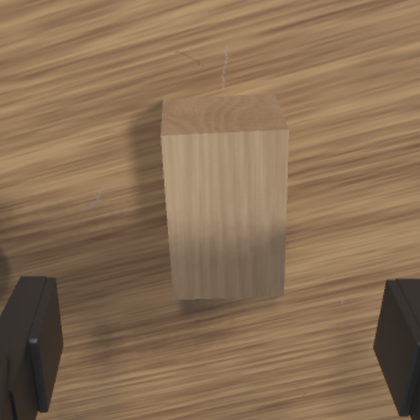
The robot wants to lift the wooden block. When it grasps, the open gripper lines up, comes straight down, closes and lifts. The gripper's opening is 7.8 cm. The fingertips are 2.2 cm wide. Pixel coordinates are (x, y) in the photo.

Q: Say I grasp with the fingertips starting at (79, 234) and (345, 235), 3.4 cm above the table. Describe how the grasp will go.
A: The fingers miss it, and close on air.
